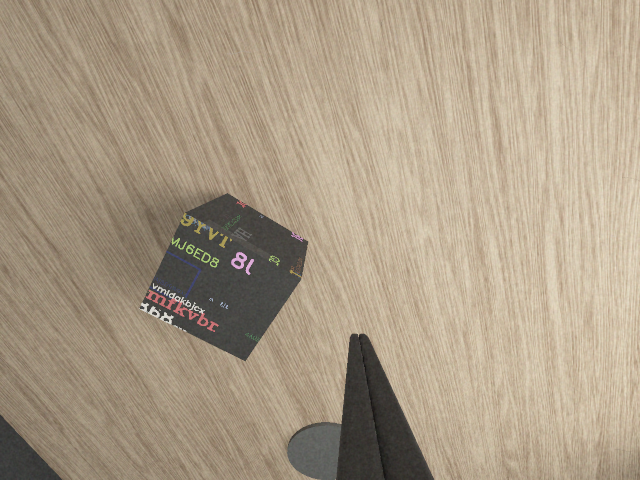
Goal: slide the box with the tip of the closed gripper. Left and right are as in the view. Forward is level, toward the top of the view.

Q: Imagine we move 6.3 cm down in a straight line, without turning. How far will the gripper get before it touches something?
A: All the way
